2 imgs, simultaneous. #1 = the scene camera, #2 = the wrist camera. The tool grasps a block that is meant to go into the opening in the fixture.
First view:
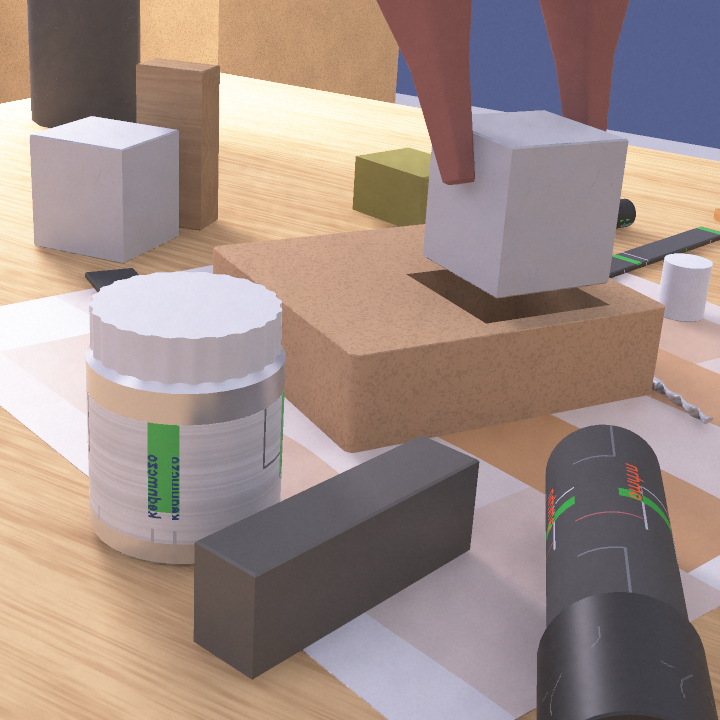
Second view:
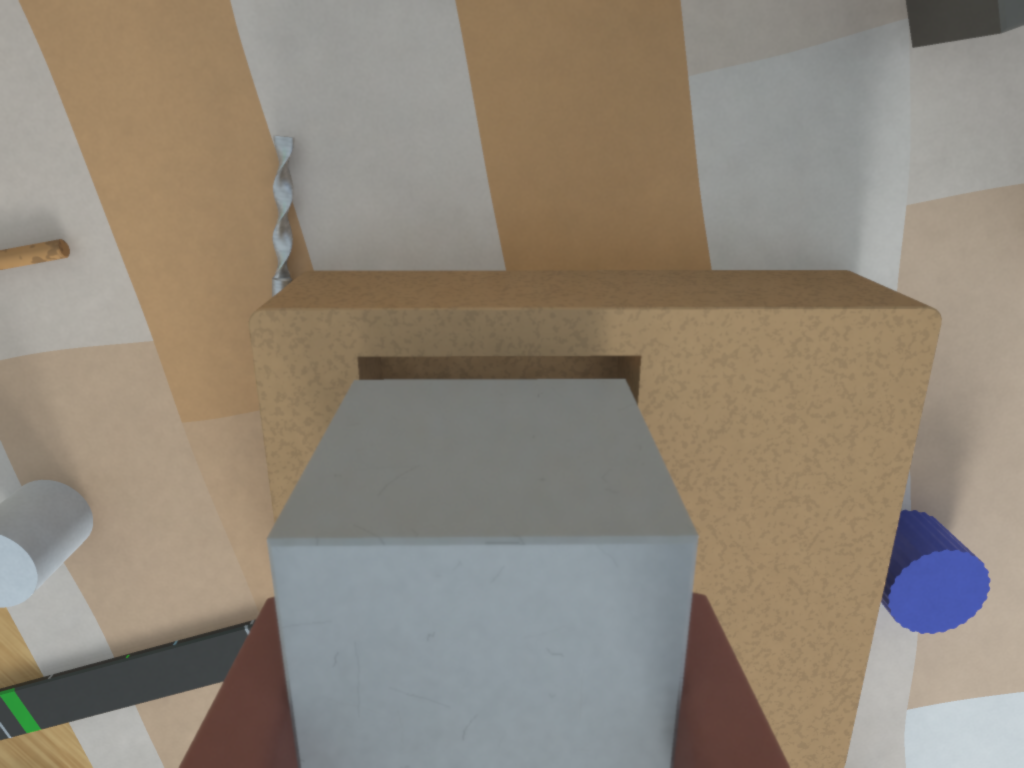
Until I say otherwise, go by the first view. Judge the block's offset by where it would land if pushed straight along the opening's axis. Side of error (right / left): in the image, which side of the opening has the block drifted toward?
Right

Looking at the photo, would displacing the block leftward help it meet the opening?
Yes

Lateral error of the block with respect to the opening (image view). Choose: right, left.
Right
